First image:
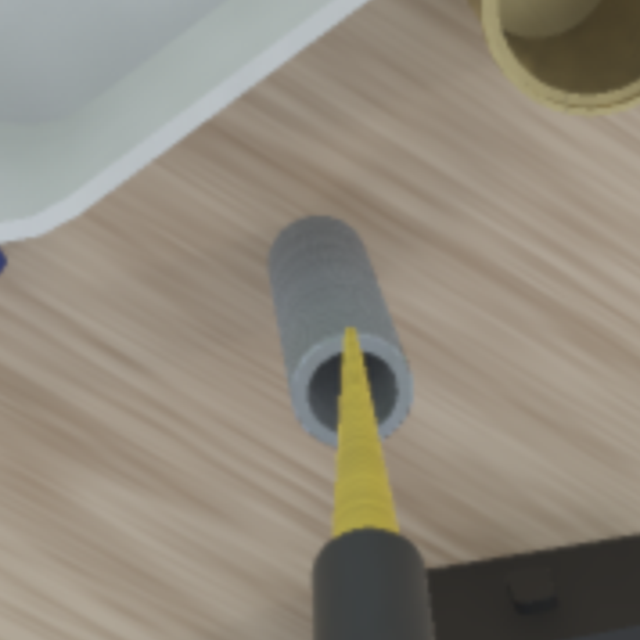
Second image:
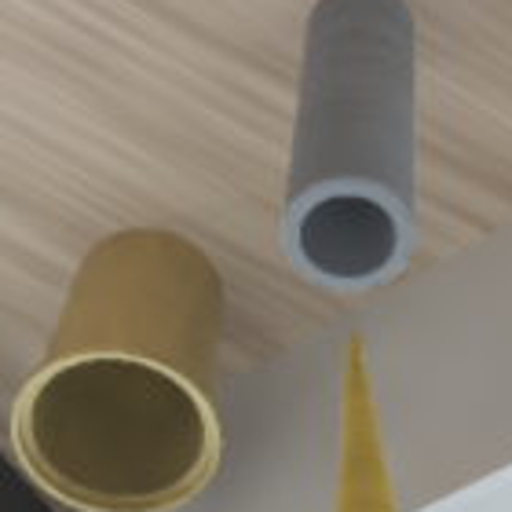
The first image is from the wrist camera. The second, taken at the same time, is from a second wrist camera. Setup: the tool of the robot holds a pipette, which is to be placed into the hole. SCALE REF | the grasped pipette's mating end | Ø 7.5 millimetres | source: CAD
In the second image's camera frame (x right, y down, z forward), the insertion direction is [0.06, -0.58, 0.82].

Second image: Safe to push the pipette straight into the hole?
Not yet. Tilt the pipette's back end 3 degrees left and 8 degrees to the far side, pivoting on its leading end. Shift the pipette 10.6 mm to the near side. Then guide it straight in.
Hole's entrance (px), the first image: (352, 393)
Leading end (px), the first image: (350, 331)
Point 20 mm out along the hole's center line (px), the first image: (369, 454)
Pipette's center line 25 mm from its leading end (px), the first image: (358, 435)
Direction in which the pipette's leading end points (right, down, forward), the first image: [0.00, -0.46, 0.89]
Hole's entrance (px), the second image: (347, 237)
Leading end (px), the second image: (353, 339)
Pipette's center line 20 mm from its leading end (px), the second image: (359, 421)
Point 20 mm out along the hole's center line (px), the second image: (342, 331)
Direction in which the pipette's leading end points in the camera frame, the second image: [0.00, -0.46, 0.89]
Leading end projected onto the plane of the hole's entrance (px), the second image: (354, 310)
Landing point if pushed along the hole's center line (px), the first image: (345, 315)

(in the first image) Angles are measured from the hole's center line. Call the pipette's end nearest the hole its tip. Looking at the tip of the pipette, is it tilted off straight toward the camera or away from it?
Toward

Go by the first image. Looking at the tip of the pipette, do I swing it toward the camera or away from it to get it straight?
Away

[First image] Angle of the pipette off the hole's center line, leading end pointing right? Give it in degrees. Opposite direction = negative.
6

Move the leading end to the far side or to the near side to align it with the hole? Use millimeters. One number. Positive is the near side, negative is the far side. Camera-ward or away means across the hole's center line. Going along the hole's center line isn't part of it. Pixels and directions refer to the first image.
-10.6

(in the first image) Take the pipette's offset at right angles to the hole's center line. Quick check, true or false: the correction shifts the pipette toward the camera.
False
